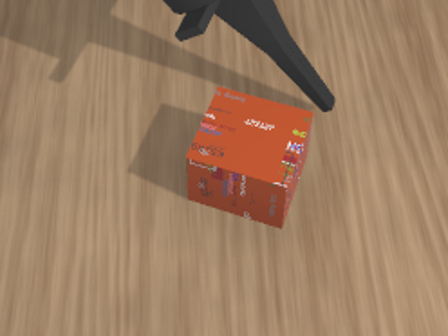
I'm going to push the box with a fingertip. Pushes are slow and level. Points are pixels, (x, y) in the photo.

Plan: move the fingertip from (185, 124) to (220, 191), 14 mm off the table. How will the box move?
It slides, and turns counterclockwise by about 30° (seen from above).

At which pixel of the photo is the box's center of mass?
(249, 156)
